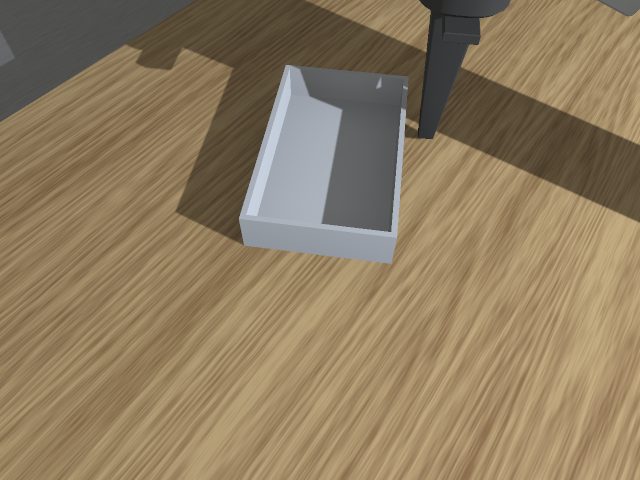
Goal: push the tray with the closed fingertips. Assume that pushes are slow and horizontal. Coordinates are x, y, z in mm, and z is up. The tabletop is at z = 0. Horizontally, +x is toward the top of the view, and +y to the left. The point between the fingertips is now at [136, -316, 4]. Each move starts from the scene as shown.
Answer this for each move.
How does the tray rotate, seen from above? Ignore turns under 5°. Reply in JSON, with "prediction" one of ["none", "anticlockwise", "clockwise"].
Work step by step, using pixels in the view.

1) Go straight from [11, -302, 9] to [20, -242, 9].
Center of mass: [332, 159]
Path: [427, 258] to [337, 247]
Looking along the push, its line passes 82 mm left of the center of mass.
Pushing on the left turns it clockwise.
Answer: {"prediction": "clockwise"}

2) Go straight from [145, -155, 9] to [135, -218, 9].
Center of mass: [332, 159]
Path: [228, 122] to [305, 130]
Looking along the push, its line passes 28 mm left of the center of mass.
Pushing on the left turns it clockwise.
Answer: {"prediction": "clockwise"}

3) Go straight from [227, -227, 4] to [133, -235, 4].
Center of mass: [332, 159]
Path: [316, 66] to [326, 137]
Looking along the push, its line passes 2 mm right of the center of mass.
That leaves almost no lever to turn it.
Answer: {"prediction": "none"}

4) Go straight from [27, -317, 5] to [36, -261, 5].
Center of mass: [332, 159]
Path: [445, 242] to [363, 233]
Looking along the push, its line passes 64 mm left of the center of mass.
Pushing on the left turns it clockwise.
Answer: {"prediction": "clockwise"}

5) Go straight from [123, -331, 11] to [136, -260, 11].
Center of mass: [332, 159]
Path: [447, 140] to [356, 128]
Looking along the push, its line passes 36 mm right of the center of mass.
Pushing on the right turns it counterclockwise.
Answer: {"prediction": "anticlockwise"}
